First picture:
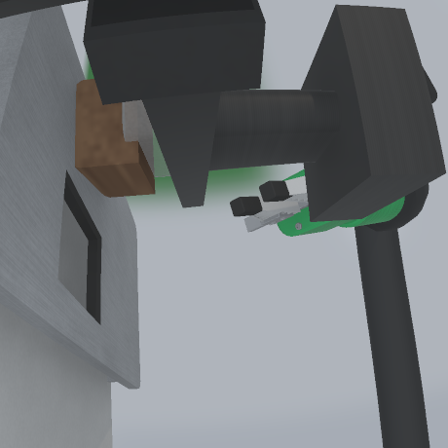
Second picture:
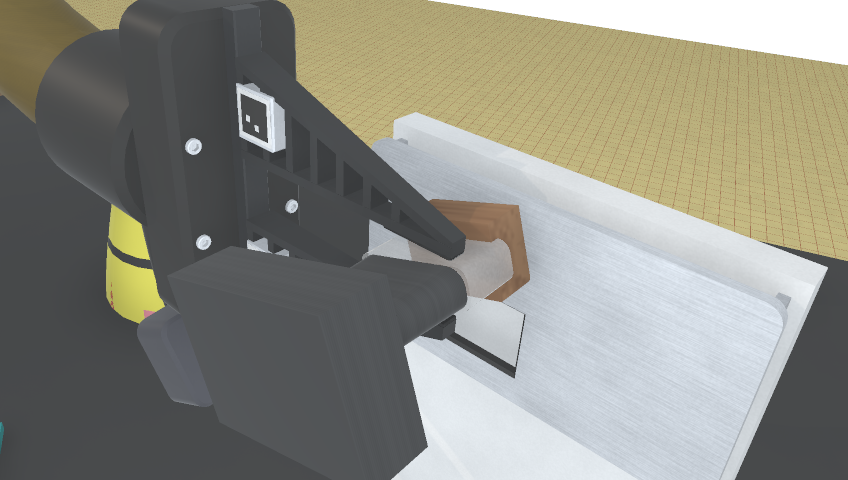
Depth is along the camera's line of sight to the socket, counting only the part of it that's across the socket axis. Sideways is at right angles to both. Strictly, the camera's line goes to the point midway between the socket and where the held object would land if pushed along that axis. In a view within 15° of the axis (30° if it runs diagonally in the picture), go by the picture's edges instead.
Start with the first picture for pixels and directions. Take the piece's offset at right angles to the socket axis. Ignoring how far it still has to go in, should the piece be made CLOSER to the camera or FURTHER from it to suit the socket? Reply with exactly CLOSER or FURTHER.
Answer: CLOSER

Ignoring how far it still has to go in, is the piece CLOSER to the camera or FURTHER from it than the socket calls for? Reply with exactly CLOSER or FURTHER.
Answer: FURTHER

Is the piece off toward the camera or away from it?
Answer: away

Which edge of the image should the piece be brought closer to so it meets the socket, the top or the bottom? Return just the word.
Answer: bottom

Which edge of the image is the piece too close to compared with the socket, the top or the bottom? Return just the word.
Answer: top
